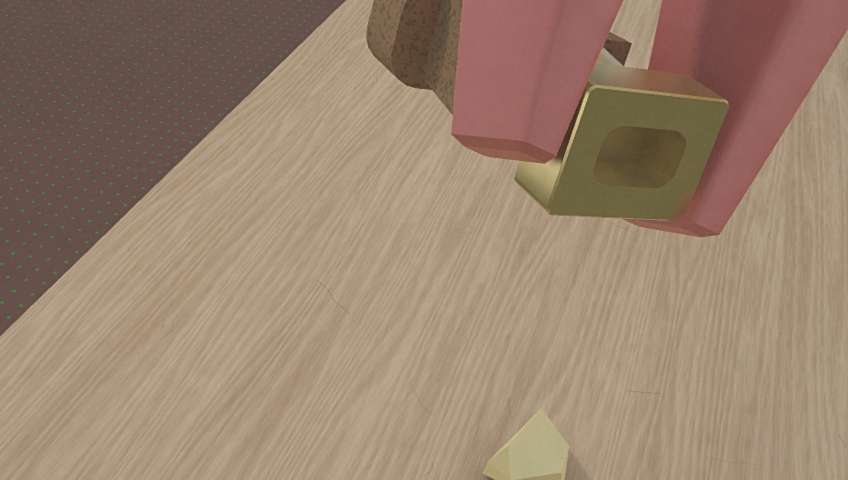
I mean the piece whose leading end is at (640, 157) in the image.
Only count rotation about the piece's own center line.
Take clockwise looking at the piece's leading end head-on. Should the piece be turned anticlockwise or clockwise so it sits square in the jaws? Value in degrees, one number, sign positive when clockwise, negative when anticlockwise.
17
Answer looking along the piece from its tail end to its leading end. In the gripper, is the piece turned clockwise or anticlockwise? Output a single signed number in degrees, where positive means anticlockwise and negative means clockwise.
-17
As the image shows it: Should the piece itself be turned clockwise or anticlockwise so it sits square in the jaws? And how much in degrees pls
Clockwise, 17°
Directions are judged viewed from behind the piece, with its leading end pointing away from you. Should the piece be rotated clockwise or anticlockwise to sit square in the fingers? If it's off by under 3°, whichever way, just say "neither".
Anticlockwise
